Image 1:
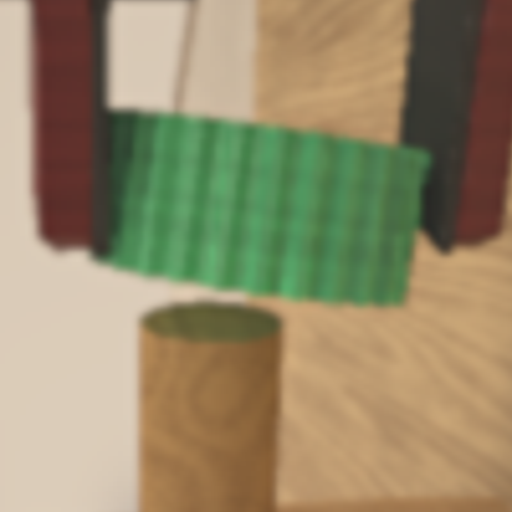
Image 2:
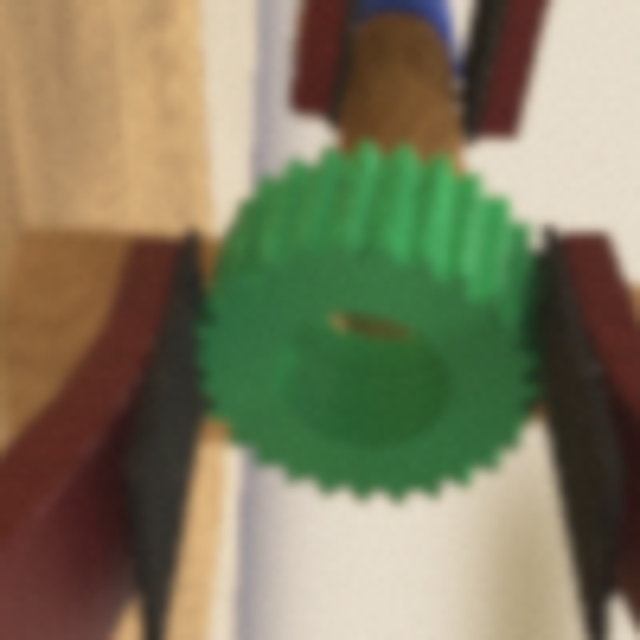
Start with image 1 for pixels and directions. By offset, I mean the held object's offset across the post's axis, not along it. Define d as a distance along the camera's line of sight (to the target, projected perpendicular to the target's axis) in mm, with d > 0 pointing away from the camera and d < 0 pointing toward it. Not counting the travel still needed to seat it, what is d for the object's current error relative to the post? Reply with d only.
-4.5

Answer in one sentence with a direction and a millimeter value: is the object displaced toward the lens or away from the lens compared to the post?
It is displaced 4.5 mm toward the lens.

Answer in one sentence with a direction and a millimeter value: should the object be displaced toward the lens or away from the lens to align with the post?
It should be displaced 4.5 mm away from the lens.

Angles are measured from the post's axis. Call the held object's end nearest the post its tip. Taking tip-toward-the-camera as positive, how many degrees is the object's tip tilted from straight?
10 degrees

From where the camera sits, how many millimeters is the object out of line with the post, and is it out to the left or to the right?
3.1 mm, to the right

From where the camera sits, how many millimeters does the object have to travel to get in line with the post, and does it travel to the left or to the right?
3.1 mm, to the left

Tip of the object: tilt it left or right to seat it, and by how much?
Right by 6°
